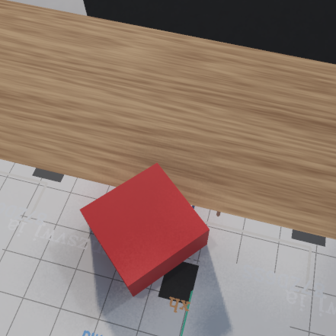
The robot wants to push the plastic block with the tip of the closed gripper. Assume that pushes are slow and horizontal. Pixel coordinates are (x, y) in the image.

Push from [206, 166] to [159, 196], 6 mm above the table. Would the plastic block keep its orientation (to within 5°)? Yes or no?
No
